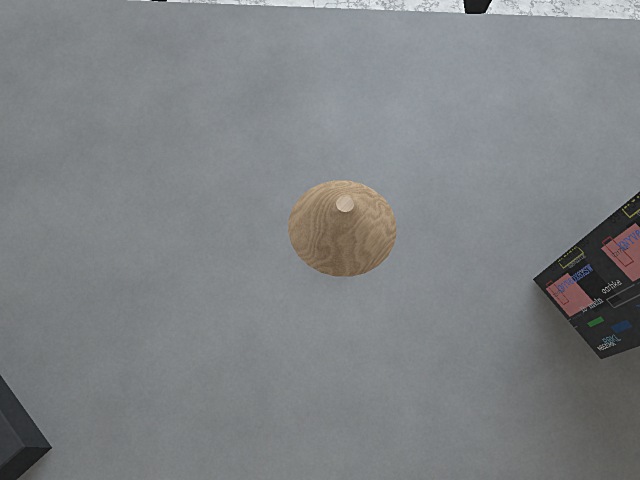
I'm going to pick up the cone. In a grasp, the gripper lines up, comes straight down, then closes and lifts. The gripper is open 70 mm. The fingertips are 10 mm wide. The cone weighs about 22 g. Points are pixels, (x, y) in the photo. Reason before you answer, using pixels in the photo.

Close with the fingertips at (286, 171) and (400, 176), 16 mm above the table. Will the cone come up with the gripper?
Way in: clear.
Between the pads: nothing. They close 6 mm short of it.
Answer: No
